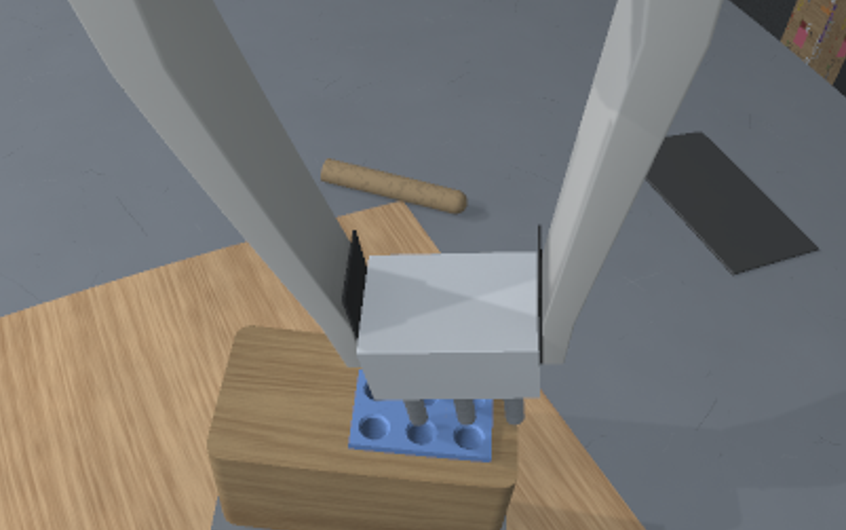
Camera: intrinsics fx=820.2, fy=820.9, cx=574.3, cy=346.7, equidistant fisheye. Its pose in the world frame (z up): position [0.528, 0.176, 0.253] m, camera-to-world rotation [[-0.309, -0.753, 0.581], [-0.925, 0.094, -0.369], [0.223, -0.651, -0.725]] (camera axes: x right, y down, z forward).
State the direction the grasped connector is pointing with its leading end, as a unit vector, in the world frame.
[0.11, -0.25, -0.96]
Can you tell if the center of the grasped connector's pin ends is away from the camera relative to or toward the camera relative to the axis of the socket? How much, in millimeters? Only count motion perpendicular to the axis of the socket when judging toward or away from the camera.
Away, 2 mm
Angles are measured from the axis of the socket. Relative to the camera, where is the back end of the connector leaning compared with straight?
Toward the camera
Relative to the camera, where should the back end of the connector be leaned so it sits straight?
Away from the camera
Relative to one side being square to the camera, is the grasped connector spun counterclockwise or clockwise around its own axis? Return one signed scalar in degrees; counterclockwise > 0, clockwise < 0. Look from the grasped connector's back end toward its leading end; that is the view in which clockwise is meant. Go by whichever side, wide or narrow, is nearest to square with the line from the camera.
-12
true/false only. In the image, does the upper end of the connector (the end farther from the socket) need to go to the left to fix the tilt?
false
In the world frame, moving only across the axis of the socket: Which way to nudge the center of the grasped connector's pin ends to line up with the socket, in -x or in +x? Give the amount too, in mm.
+x, 2 mm
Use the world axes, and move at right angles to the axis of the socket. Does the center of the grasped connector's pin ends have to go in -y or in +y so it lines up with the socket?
+y
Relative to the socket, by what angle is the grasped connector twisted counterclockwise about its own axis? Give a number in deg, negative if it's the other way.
0
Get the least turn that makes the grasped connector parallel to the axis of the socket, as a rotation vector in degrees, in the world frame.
[14, 7, 0]
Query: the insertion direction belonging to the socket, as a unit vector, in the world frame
[0.00, 0.00, -1.00]
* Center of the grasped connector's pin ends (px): (467, 395)
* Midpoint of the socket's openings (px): (423, 412)
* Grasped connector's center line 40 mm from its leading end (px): (450, 305)
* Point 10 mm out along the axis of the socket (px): (426, 388)
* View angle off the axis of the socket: 37 deg
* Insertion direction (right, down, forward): [-0.22, 0.65, 0.73]
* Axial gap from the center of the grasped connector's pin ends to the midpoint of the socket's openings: 7 mm
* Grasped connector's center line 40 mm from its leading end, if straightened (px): (491, 282)
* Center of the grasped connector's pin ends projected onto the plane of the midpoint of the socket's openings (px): (463, 413)
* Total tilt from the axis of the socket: 16 deg
